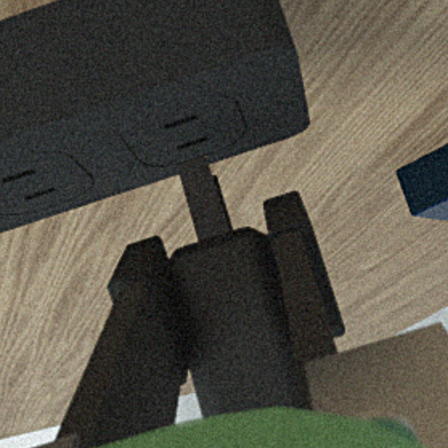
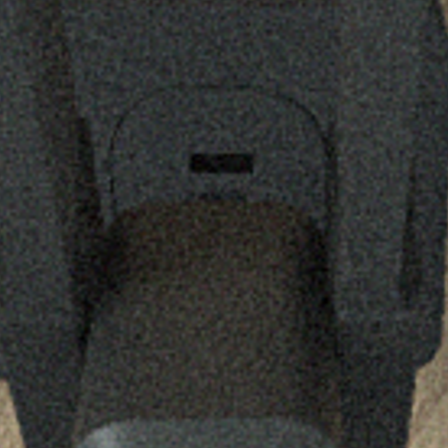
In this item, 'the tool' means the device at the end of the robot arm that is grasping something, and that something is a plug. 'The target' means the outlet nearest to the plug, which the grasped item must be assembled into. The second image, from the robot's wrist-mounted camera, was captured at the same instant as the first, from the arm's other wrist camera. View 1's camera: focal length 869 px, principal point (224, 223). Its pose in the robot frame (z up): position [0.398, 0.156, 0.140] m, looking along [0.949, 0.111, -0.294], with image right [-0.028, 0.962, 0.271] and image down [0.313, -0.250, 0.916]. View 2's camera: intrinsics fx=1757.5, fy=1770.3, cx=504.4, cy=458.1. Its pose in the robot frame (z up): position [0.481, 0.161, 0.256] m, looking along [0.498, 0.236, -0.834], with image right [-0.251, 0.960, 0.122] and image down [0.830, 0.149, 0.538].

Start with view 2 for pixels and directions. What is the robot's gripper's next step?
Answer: It's lined up and straight, so push it straight in.
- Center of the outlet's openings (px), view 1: (186, 133)
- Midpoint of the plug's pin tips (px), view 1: (197, 169)
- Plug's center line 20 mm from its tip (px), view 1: (223, 257)
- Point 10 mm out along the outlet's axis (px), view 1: (198, 175)
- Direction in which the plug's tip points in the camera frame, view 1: [-0.27, -0.92, 0.29]
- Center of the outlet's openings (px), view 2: (222, 214)
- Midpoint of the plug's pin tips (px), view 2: (221, 248)
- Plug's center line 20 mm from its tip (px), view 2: (219, 334)
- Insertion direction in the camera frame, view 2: [-0.12, -0.54, 0.83]
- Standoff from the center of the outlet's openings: 0.86 cm
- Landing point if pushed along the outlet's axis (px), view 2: (222, 216)
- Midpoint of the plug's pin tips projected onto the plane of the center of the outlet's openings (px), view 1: (186, 133)
